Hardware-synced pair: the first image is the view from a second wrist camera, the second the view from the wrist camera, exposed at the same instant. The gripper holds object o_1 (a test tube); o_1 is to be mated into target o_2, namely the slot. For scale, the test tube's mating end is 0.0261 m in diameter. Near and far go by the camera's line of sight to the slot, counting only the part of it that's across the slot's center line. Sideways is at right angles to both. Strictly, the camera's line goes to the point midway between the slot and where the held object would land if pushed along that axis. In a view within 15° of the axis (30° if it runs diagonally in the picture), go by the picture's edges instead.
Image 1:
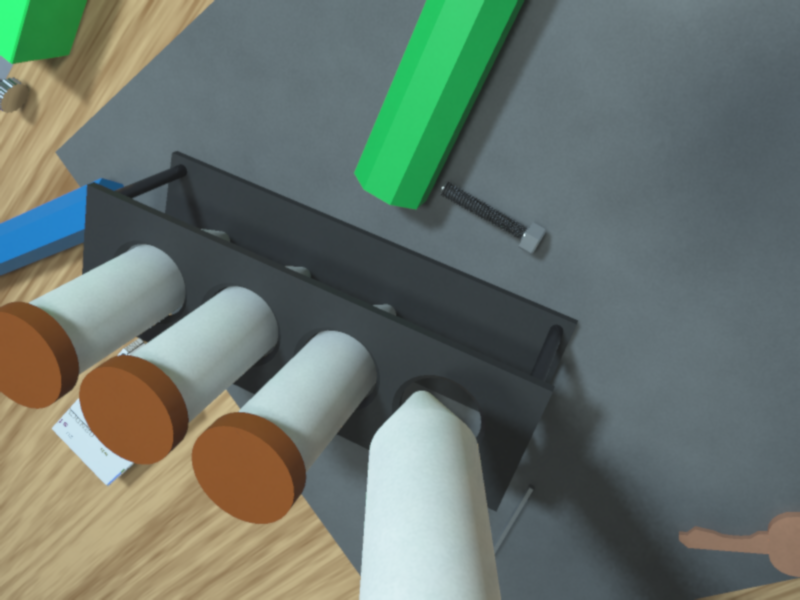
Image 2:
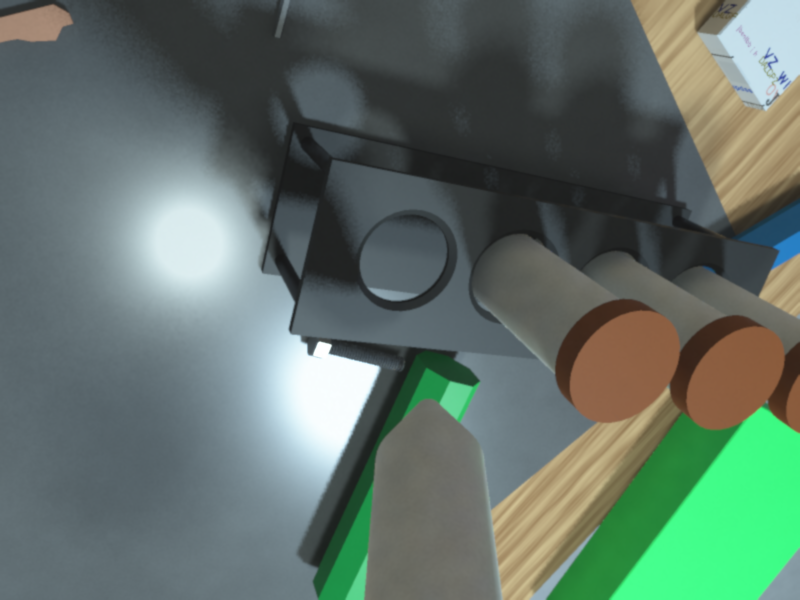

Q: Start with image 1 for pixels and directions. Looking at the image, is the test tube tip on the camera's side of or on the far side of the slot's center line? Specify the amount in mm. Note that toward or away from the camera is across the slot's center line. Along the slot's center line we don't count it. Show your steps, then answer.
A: Image 1: tip at (421, 401), slot at (437, 418)
Image 2: tip at (428, 409), slot at (407, 261)
Let g be the gap along the axis, d the offset away from image 1's camera, and s the offset to the right in image 1
s ≈ -6.4 mm
In image 1 it looks -1.7 mm out along the axis: 0.61 g + 0.79 d + 0.02 s = -1.7
In image 2 it looks 32.6 mm out along the axis: 0.49 g - 0.38 d - 0.79 s = 32.6
Solving: g = 34.2 mm, d = -28.4 mm
So: 28.4 mm to the camera's side
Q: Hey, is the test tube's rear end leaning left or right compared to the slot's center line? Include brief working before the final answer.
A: Tip at (421, 401)
50 mm back along its center line: (427, 534)
If it were straight, that would be at (343, 523)
The difference has a component of 77.0 px right
At about 4.86 px/mm, that's 77.0 / 4.86 = 15.8 mm
Its rear end leans asin(15.8 / 50) = 18° that way, so its tip points left
So: Right
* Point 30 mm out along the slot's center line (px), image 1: (405, 473)
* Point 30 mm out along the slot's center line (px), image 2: (446, 303)
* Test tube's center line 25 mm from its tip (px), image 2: (429, 467)
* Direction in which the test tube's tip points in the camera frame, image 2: [0.02, -0.42, 0.91]
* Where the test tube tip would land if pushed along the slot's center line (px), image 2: (388, 350)
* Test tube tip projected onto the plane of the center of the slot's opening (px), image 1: (458, 343)
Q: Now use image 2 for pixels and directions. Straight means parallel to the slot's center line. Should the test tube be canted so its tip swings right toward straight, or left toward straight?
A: Left
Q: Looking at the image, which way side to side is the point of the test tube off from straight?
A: Right
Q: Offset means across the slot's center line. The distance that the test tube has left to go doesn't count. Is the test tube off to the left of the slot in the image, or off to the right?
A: It's off to the left.
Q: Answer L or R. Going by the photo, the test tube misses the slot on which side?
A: L
